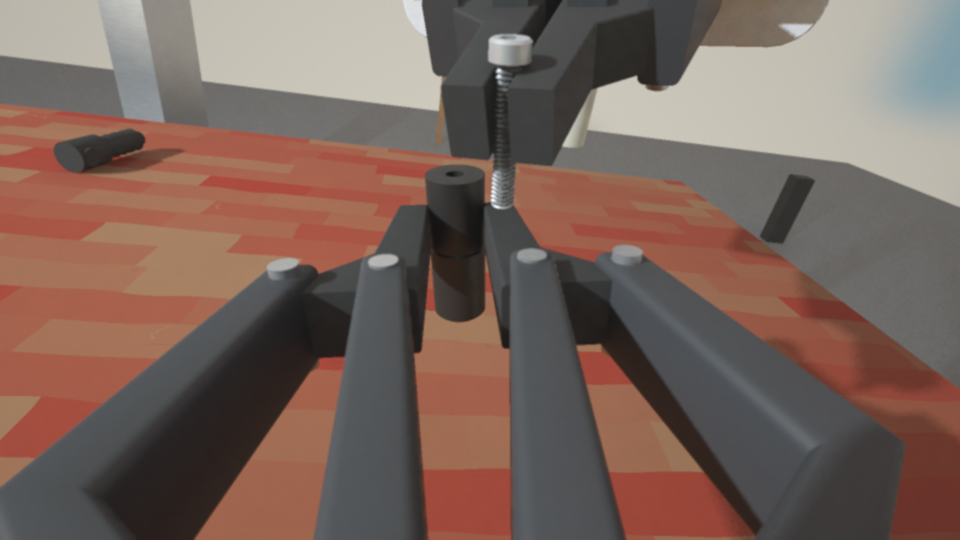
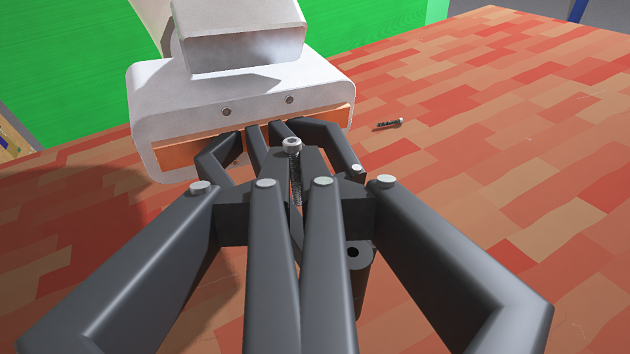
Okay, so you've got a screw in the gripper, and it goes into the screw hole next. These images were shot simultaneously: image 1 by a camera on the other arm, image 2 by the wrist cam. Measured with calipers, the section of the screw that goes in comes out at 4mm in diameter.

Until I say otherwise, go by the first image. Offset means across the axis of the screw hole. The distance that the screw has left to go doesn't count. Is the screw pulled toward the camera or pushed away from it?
pulled
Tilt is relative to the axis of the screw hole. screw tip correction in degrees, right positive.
1.6
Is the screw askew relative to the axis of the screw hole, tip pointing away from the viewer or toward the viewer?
Away
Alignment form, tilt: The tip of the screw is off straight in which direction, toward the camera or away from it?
The tip is off straight by 5.0° away from the camera.
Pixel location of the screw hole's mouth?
(454, 173)
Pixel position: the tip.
(502, 204)
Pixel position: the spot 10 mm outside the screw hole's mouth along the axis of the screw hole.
(452, 128)
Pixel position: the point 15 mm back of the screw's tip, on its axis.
(506, 118)
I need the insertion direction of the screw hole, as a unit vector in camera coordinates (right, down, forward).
[0.01, 0.86, 0.51]
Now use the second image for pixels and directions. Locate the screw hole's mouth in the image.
(352, 252)
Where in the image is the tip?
(298, 203)
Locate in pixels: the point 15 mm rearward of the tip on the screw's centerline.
(294, 169)
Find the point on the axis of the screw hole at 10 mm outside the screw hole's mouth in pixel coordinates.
(355, 231)
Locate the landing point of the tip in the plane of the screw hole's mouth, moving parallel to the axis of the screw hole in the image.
(298, 209)
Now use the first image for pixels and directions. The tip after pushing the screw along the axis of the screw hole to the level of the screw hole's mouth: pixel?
(502, 221)
